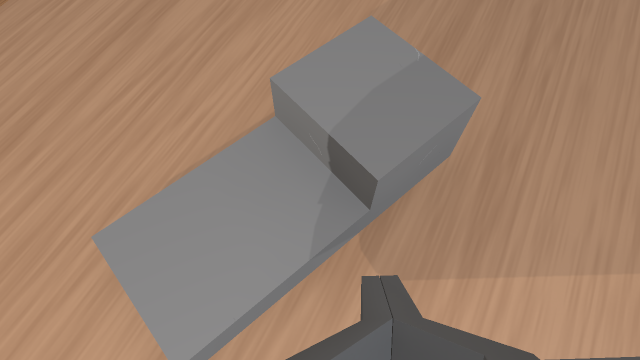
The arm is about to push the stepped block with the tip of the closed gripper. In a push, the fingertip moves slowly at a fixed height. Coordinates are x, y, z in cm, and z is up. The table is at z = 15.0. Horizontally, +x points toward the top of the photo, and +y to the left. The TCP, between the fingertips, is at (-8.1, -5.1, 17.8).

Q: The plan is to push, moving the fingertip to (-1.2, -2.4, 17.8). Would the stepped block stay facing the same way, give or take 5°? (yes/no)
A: yes

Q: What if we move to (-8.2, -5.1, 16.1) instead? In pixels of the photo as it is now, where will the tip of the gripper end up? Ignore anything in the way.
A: (370, 325)

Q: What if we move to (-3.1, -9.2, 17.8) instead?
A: (488, 161)

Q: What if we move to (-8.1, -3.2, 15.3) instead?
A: (313, 324)

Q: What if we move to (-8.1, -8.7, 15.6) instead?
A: (477, 323)

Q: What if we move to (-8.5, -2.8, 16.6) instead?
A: (297, 331)

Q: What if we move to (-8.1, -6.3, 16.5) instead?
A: (410, 318)
